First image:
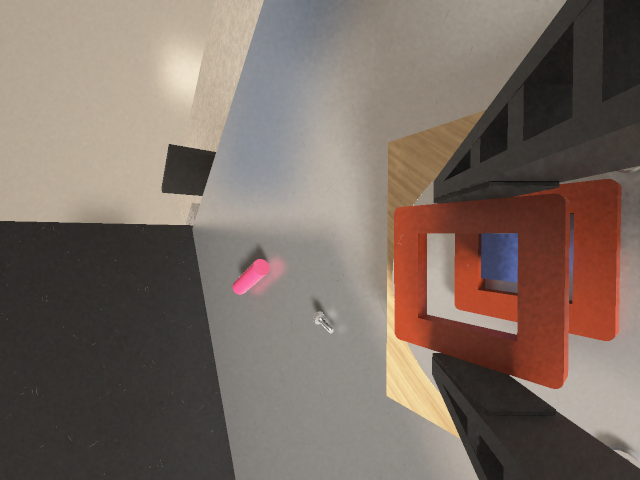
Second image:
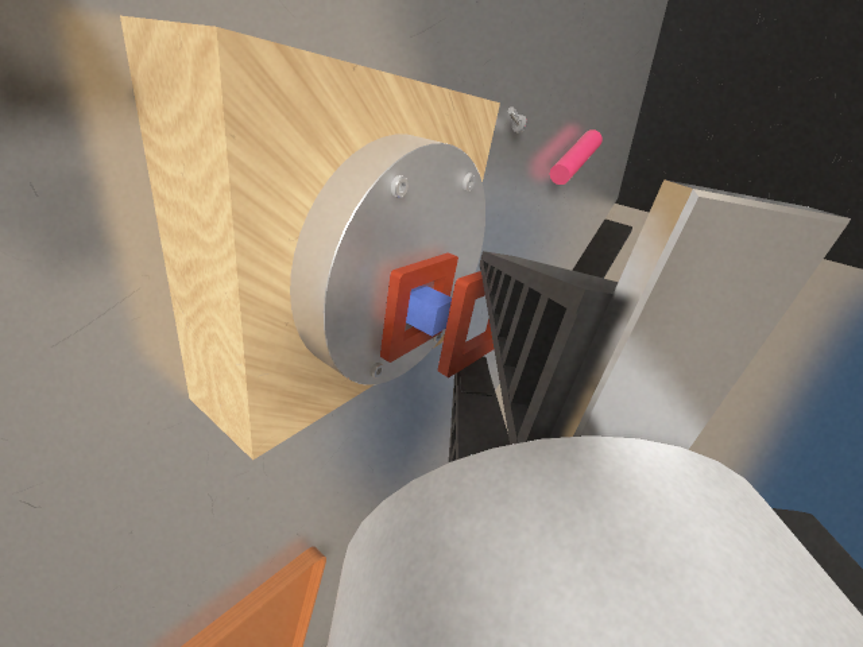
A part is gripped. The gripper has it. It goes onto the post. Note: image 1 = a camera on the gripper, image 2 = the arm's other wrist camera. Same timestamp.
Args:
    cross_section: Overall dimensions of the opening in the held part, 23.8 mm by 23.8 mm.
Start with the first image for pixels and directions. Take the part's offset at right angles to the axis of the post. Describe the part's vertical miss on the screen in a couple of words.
Too far down

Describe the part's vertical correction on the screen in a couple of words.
Move it up

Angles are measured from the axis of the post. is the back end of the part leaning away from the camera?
no

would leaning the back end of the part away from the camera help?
yes

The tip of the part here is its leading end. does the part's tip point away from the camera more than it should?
yes

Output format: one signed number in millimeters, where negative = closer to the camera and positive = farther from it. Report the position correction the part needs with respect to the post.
-5.3

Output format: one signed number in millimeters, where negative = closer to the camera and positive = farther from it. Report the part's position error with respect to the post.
5.3

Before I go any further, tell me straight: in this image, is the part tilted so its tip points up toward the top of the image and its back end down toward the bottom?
Yes

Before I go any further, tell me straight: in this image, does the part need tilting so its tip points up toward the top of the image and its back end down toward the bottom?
No
